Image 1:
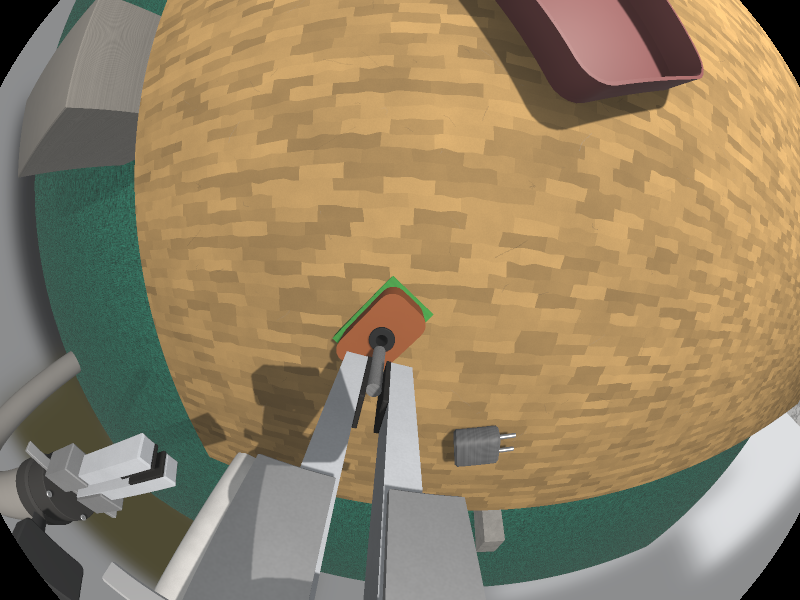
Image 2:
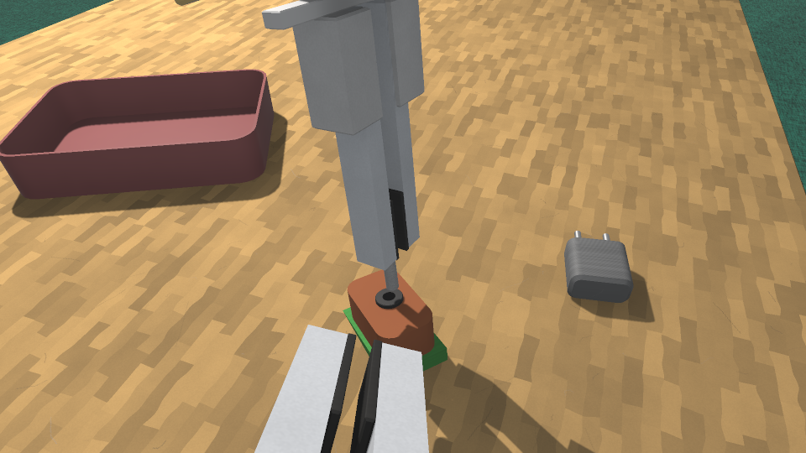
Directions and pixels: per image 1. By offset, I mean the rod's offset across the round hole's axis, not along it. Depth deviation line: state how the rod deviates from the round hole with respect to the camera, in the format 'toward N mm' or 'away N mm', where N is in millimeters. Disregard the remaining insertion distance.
away 3.5 mm
